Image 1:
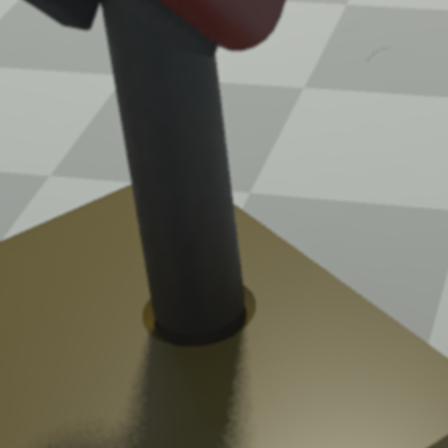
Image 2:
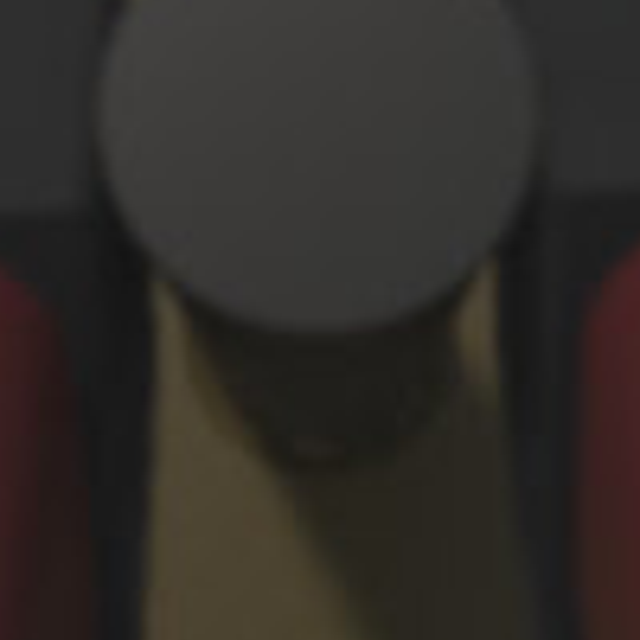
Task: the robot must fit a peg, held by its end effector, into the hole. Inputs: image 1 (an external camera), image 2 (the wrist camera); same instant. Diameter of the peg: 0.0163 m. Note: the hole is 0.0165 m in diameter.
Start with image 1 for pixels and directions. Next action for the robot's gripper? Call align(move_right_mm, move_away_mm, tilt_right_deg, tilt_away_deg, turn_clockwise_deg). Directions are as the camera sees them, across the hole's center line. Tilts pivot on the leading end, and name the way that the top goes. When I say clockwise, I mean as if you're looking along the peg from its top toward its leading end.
align(-0.1, 0.0, 0, 0, 0)
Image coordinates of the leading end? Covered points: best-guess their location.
x=198, y=303
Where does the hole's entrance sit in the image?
x=199, y=309
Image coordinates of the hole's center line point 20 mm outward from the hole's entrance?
x=185, y=216
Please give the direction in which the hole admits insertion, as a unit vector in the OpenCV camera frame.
[0.05, 0.83, 0.55]
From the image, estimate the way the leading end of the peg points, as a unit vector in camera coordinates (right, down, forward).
[0.05, 0.83, 0.56]
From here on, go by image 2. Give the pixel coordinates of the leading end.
x=321, y=330
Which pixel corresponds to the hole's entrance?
x=320, y=332
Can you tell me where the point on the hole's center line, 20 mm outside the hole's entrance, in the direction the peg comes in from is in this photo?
x=318, y=303
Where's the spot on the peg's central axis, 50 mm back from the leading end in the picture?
x=320, y=239
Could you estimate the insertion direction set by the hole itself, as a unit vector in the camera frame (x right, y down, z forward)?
[0.03, 0.26, 0.96]
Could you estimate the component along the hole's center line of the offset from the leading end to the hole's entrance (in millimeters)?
1.4 mm
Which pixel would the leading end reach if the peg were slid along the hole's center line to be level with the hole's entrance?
x=321, y=332
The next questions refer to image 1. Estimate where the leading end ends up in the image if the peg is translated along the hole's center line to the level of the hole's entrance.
x=199, y=309
